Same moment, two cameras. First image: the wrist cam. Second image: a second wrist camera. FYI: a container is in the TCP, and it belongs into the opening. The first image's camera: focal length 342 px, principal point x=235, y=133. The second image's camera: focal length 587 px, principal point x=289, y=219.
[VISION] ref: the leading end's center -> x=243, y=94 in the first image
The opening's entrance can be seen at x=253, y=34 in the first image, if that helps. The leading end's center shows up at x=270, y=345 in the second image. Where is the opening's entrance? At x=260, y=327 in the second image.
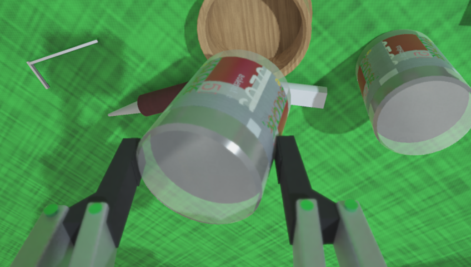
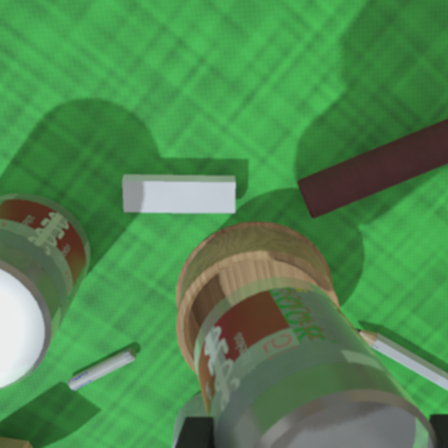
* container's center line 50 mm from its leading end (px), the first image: x=213, y=148
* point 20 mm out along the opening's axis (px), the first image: x=250, y=46
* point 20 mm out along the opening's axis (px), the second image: x=263, y=351
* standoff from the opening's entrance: 46 mm
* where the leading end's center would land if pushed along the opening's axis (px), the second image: x=261, y=290
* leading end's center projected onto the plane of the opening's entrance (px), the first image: x=250, y=59

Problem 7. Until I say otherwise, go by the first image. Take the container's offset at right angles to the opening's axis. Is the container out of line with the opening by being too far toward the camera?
No

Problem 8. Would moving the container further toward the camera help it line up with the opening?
Yes

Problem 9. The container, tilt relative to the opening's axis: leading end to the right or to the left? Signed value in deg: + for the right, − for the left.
9

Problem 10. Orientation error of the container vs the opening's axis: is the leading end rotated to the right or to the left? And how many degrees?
right, 9°

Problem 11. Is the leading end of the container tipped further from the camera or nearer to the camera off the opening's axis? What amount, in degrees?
nearer, 2°

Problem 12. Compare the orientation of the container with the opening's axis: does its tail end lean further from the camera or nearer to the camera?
further
